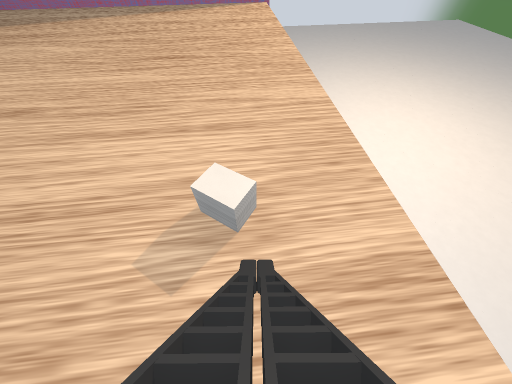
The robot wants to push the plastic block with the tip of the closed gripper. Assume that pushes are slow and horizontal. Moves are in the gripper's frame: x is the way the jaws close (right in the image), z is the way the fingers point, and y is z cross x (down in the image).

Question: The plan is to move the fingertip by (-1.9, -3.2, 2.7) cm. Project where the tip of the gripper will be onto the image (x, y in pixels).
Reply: (232, 212)

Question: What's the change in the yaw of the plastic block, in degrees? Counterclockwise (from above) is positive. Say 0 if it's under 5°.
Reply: 0

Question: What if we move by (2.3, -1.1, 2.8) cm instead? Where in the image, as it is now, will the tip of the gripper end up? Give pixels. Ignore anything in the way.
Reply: (286, 237)

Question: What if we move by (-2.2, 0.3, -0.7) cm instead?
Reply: (221, 277)

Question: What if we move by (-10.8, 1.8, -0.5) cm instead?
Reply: (84, 300)
